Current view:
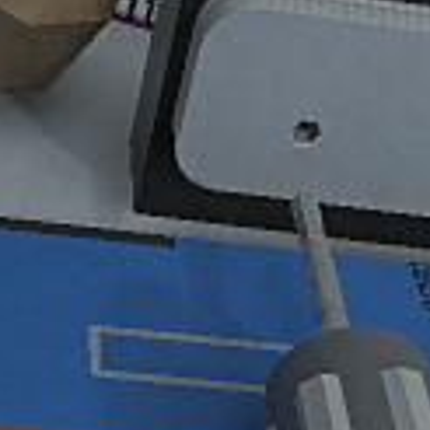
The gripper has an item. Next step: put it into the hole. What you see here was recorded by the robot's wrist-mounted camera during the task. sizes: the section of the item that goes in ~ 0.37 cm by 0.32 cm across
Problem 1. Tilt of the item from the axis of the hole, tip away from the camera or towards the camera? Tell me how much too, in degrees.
0°

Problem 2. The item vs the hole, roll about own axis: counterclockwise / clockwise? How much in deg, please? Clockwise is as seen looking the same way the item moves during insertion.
Unclear from this view: somewhere between 20° clockwise and 19° counterclockwise. A closer look or another angle would help.

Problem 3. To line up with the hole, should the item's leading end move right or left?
Right

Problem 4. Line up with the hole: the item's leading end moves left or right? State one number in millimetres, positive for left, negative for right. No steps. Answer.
-2.5

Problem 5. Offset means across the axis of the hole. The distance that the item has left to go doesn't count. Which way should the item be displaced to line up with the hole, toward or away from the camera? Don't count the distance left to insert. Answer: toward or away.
away

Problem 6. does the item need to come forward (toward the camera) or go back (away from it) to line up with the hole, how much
back, 1.6 mm

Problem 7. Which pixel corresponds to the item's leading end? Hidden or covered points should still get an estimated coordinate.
(303, 200)

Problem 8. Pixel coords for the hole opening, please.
(305, 133)

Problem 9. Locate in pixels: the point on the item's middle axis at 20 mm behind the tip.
(325, 295)

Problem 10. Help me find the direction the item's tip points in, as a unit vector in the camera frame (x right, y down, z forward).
[0.00, -0.67, 0.74]

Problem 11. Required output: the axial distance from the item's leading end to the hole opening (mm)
18.1

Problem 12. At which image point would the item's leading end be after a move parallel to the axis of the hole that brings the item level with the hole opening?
(286, 129)
